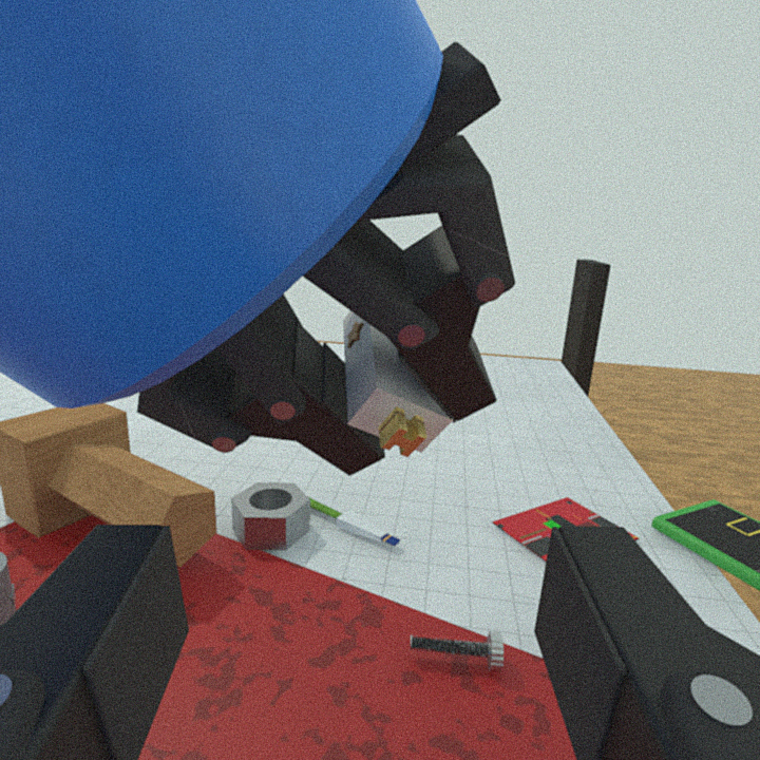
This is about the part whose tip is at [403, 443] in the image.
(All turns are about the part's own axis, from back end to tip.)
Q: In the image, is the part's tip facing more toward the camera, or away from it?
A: toward

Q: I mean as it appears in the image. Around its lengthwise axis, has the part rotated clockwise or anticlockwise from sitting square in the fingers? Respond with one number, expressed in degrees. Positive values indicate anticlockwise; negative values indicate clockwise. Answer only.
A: 23

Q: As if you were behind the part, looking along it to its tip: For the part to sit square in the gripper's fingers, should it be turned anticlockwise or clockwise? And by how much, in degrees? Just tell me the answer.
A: anticlockwise, 23°
